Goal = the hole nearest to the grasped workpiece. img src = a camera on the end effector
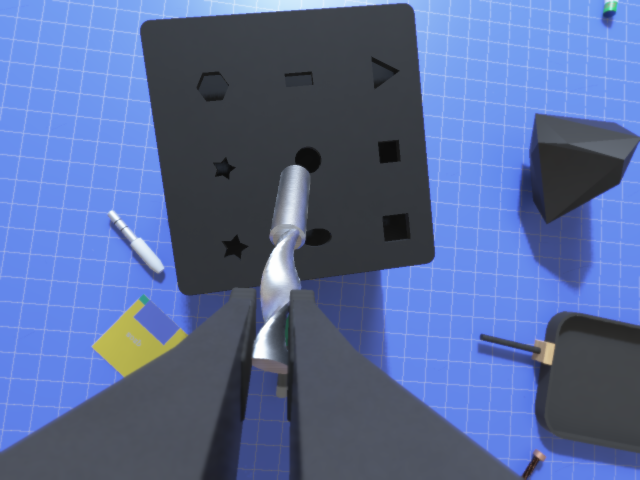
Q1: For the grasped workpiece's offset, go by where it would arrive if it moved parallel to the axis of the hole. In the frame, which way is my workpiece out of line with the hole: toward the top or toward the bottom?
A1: bottom
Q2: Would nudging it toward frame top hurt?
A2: No
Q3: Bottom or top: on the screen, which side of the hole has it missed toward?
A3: bottom
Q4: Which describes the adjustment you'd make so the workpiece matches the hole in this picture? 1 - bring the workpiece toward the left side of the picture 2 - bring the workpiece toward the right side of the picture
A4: 2
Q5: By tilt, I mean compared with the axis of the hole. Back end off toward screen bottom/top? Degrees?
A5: Toward screen bottom, 36°
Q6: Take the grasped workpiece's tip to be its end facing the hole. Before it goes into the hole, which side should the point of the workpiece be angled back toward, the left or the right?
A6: It should be angled back toward the left.
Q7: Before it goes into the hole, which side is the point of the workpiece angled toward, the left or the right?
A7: It's angled toward the right.
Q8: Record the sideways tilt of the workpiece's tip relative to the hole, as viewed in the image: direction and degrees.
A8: Right, 7°
